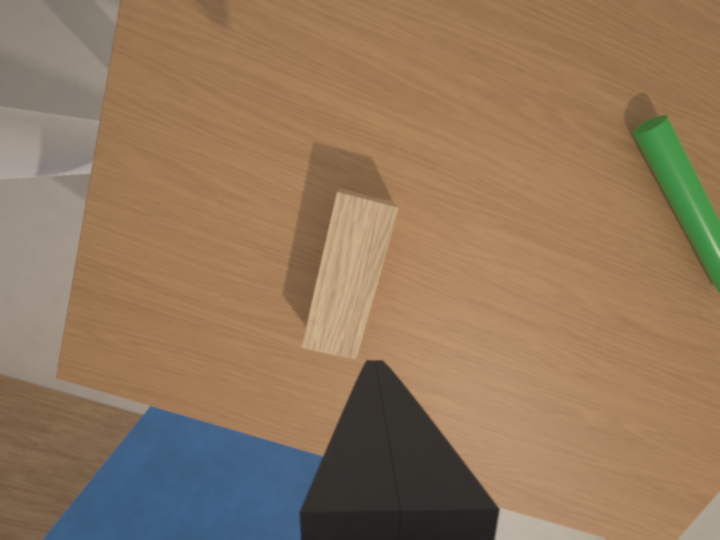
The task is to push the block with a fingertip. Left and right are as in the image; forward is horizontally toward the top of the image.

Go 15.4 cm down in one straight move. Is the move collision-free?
No.
